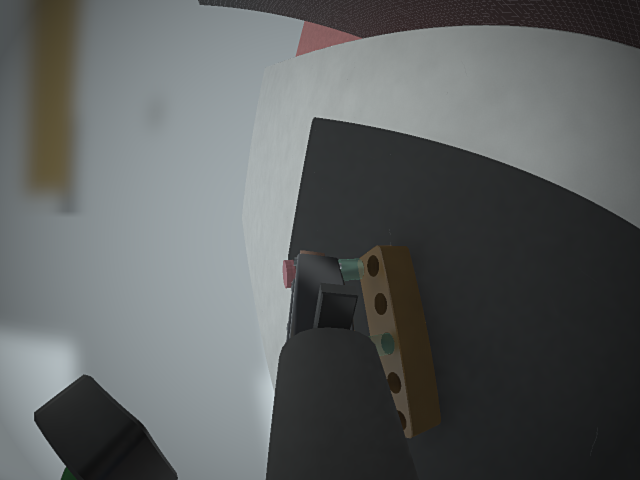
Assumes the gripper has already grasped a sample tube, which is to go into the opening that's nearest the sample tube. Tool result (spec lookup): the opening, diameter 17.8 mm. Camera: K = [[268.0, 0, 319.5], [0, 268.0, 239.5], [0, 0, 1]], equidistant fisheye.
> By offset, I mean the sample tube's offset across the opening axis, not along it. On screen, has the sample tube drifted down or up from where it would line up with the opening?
Down
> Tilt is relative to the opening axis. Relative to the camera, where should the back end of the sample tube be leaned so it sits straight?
Toward the camera
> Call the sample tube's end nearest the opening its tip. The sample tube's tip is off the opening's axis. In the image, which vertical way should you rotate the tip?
Down
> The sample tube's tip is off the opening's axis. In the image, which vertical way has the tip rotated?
Up
